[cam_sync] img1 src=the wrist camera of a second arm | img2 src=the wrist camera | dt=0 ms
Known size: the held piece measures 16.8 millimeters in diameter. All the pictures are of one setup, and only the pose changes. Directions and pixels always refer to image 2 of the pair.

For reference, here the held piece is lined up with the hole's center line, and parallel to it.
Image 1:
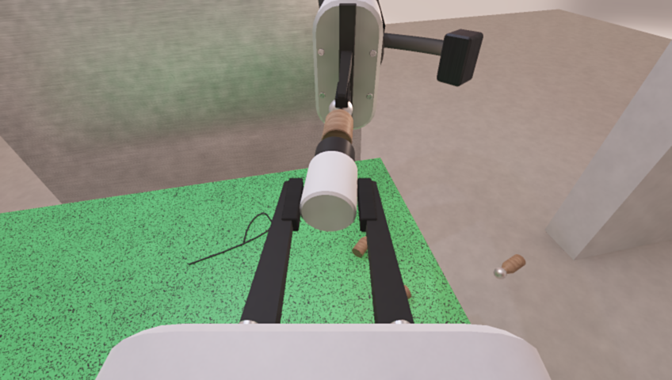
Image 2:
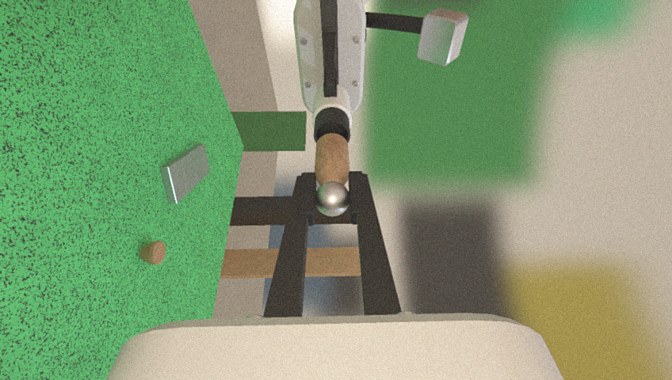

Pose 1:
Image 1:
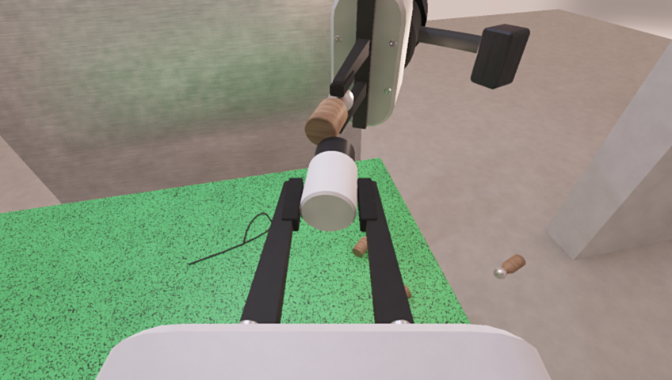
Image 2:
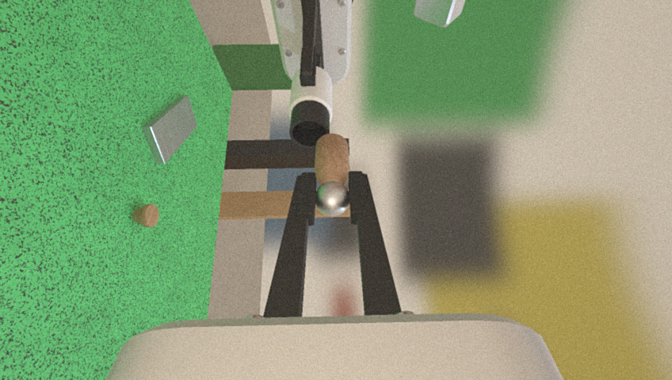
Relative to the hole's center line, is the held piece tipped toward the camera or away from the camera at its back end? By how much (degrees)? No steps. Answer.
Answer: 12° toward

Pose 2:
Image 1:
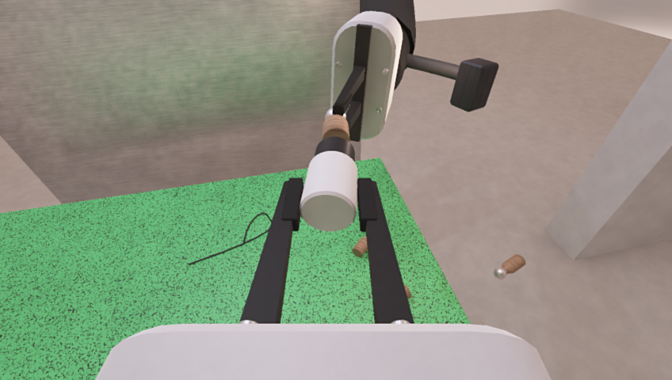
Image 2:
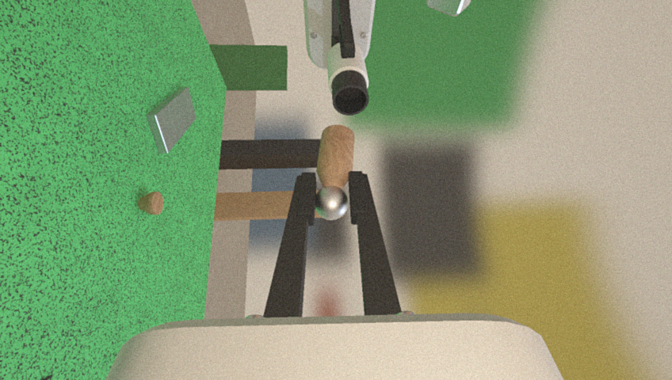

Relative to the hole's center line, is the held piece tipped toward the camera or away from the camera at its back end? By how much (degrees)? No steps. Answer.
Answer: 3° away

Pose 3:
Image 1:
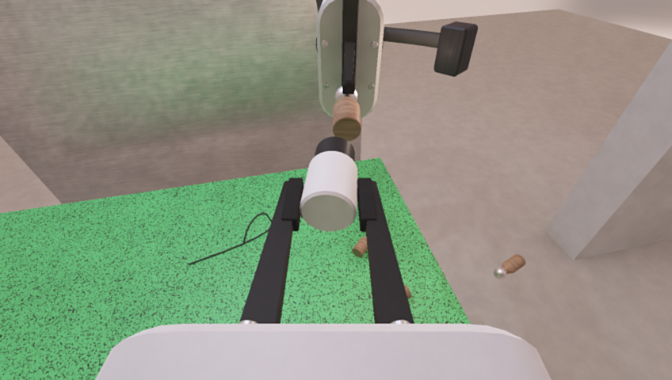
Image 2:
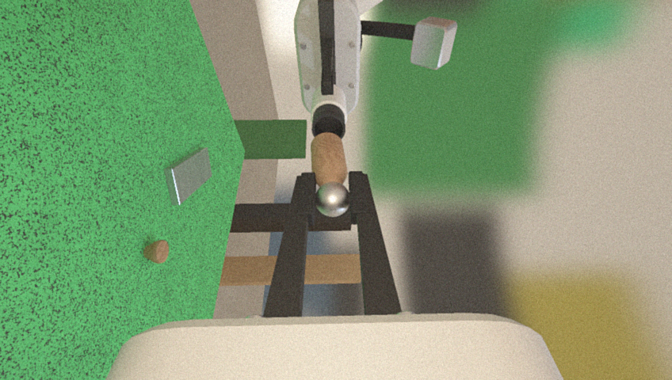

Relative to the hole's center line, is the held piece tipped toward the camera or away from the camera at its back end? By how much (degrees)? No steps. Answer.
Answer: 3° away
